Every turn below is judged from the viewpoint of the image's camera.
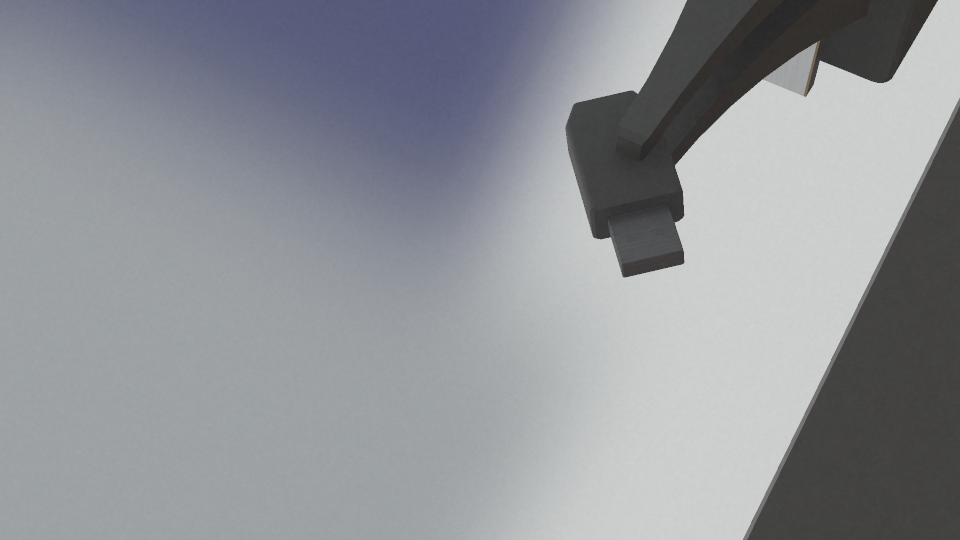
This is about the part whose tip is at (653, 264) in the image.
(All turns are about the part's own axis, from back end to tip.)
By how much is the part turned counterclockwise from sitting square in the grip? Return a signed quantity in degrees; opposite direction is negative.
+10
